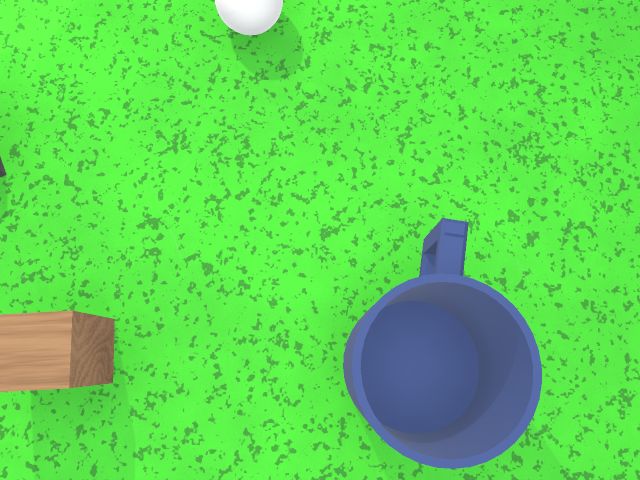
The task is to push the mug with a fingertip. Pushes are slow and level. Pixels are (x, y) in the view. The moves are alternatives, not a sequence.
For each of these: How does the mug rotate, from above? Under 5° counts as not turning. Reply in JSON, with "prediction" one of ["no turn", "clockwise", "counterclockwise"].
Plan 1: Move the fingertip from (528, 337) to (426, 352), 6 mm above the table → {"prediction": "no turn"}
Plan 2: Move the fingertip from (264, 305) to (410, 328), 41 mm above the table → {"prediction": "clockwise"}
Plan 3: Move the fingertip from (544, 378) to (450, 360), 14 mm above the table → {"prediction": "no turn"}
